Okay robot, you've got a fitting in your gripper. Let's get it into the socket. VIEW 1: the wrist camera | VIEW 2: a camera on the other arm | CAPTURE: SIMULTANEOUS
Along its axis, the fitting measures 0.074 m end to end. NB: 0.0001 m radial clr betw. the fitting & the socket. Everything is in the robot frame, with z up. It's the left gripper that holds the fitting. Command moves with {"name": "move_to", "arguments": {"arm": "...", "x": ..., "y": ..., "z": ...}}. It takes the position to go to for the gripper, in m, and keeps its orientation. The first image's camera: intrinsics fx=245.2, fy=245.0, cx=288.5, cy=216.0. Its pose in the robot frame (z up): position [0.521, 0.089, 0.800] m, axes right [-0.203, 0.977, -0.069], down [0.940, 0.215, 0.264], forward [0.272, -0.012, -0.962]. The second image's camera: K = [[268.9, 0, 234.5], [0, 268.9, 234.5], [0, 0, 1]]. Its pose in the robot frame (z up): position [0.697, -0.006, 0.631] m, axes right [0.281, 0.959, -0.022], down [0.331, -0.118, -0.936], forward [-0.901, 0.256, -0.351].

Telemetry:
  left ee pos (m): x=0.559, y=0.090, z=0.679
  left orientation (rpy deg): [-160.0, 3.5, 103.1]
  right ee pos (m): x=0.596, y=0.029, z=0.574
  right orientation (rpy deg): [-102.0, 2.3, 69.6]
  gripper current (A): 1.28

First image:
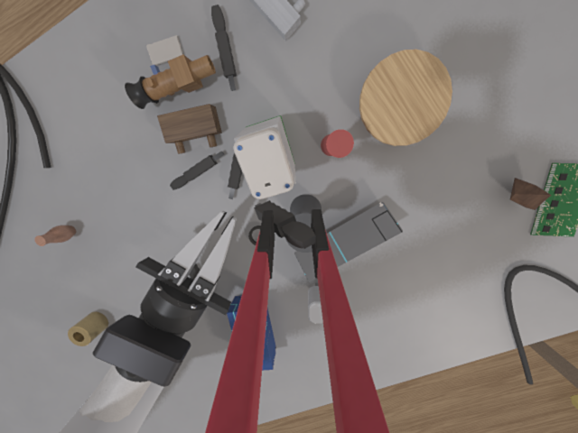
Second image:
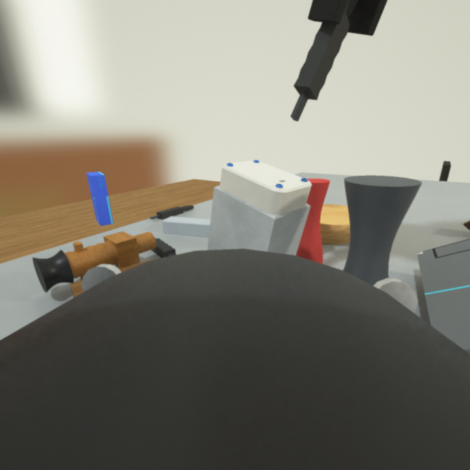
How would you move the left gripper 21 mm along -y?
{"name": "move_to", "arguments": {"arm": "left", "x": 0.559, "y": 0.069, "z": 0.679}}
